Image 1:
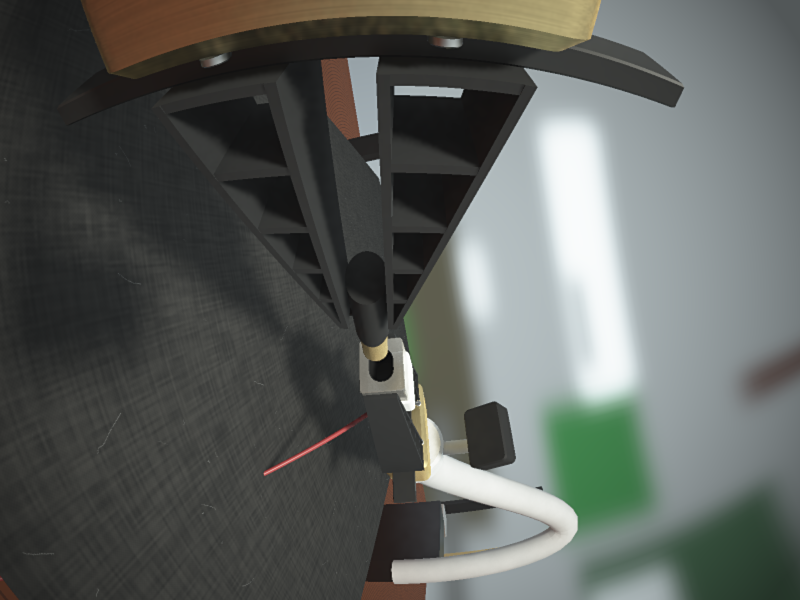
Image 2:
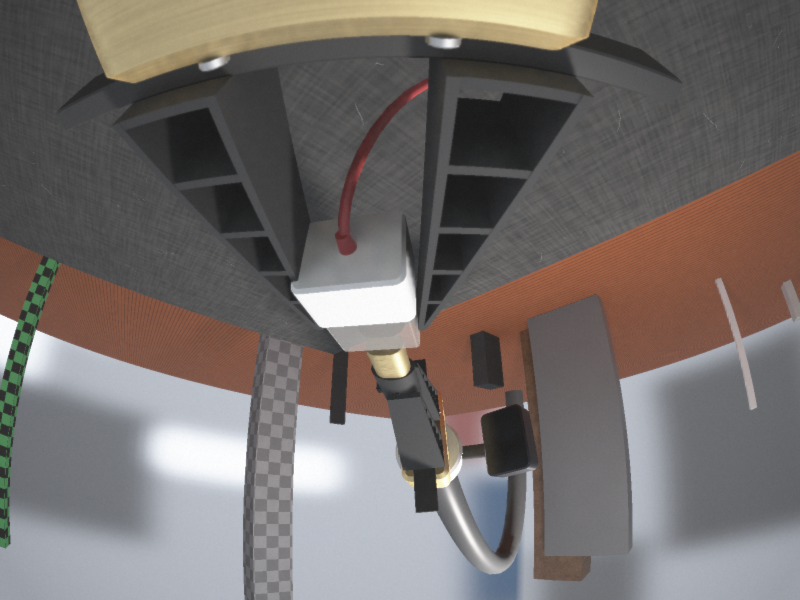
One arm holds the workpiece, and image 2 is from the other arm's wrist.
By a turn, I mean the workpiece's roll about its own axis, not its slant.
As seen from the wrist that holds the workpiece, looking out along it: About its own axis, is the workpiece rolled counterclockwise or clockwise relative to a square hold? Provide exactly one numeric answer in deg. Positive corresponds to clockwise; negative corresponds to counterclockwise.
-4
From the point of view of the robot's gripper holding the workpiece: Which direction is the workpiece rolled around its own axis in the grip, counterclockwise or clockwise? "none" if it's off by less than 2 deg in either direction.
Counterclockwise
